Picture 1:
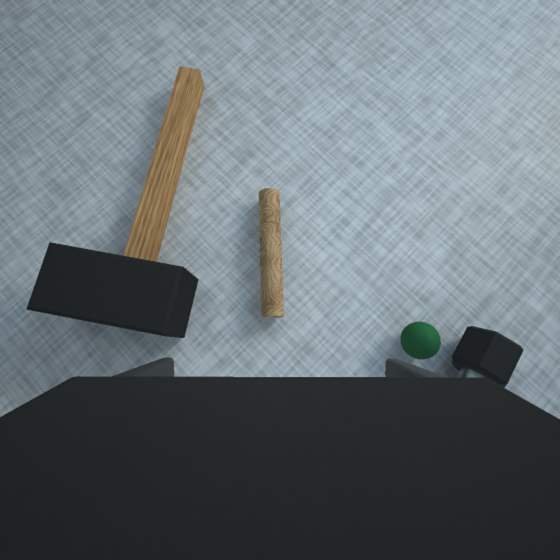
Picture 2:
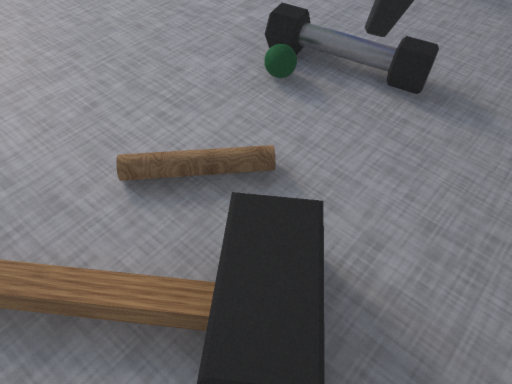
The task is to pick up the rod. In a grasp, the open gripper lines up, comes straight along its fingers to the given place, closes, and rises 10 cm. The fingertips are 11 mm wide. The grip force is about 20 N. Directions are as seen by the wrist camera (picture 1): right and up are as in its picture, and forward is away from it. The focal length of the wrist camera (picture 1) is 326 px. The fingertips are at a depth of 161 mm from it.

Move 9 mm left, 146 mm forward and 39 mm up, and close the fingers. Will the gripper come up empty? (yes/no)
no
